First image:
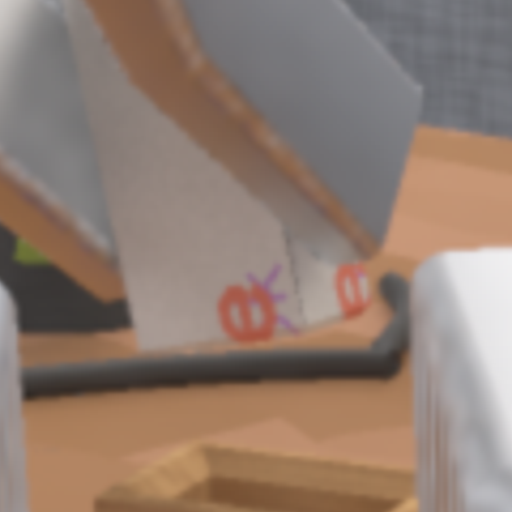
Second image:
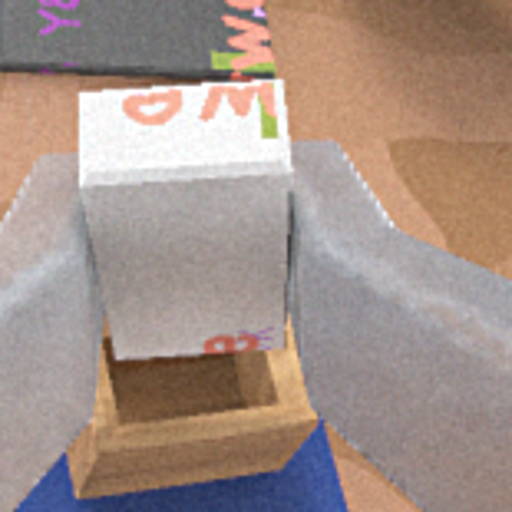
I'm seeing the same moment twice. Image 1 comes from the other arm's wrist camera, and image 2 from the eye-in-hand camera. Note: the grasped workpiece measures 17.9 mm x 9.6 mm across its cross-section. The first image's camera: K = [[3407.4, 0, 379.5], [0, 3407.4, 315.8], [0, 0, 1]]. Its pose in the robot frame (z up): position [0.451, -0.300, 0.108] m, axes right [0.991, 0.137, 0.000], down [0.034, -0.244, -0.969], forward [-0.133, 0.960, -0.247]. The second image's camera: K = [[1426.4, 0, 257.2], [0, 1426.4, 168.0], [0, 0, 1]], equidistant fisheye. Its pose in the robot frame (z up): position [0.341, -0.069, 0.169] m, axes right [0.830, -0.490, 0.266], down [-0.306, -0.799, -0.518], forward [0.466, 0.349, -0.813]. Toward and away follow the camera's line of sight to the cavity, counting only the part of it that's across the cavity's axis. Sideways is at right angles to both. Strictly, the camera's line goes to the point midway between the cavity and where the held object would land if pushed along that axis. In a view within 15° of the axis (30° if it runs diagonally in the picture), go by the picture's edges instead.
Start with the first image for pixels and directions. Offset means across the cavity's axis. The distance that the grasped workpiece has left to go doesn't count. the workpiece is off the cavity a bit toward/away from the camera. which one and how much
away, 1.4 mm
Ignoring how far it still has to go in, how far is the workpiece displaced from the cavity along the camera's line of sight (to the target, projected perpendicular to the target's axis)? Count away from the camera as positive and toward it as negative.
+1.4 mm
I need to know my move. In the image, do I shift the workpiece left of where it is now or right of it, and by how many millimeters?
Right of it, 2.0 mm
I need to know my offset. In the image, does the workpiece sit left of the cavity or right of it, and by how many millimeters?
Left of it, 2.0 mm
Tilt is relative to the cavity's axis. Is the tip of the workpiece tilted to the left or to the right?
The tip is tilted to the right.
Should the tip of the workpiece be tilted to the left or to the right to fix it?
The tip should be tilted to the left.
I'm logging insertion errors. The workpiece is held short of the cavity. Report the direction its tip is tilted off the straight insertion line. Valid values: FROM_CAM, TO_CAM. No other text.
TO_CAM
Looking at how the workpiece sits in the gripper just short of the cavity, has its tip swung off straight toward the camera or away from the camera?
Its tip has swung 10° toward the camera.
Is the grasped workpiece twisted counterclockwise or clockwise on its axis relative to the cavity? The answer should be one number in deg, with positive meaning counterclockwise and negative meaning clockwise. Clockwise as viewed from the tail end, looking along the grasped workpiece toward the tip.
-10
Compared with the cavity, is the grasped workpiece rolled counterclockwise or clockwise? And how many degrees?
Clockwise, 10 degrees
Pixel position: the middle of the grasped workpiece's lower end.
(257,337)
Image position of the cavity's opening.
(282,483)
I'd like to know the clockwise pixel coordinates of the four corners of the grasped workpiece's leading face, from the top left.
(155,357), (211,339), (360,316), (305,334)
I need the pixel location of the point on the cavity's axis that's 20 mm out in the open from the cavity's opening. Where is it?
(281,254)
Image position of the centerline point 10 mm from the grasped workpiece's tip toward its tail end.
(231,221)
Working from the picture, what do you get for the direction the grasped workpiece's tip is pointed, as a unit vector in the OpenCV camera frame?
[0.21, 0.97, 0.08]
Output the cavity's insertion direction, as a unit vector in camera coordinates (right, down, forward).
[0.00, 0.97, 0.25]
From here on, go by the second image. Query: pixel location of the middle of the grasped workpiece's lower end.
(198,316)
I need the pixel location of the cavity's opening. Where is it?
(194,364)
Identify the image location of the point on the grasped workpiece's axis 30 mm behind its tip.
(185,166)
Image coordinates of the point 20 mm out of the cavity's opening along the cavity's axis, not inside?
(238,286)
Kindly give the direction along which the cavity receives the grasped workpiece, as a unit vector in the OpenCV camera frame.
[-0.27, 0.52, 0.81]
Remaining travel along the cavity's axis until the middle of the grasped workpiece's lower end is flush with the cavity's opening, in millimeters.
12.5 mm
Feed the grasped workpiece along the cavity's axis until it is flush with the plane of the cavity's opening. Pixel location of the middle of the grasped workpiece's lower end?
(173,363)
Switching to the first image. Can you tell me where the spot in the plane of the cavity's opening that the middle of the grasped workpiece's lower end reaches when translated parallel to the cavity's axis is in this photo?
(258,478)
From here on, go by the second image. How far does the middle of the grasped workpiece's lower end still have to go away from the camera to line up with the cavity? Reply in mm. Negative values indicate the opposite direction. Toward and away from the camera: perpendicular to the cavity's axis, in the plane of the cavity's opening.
1.3
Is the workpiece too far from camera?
No
